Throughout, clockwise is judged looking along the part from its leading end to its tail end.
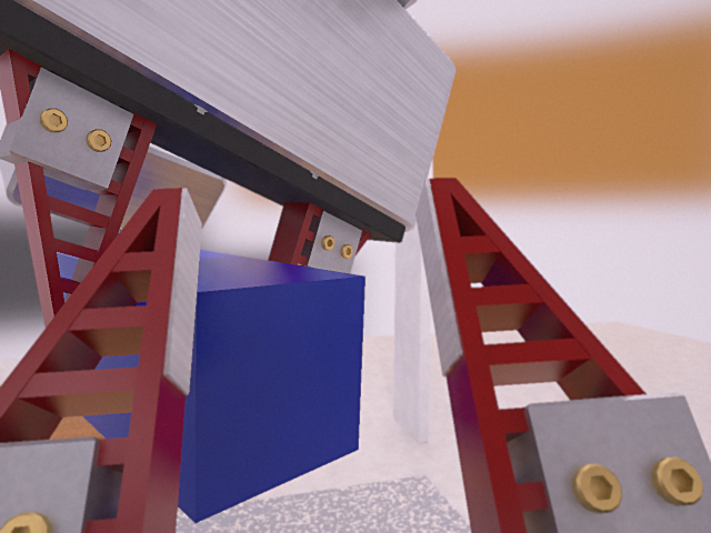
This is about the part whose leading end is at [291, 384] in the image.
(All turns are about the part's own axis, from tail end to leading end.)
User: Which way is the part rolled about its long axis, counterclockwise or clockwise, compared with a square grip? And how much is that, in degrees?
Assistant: 19° counterclockwise
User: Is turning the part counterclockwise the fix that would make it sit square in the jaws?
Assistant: no
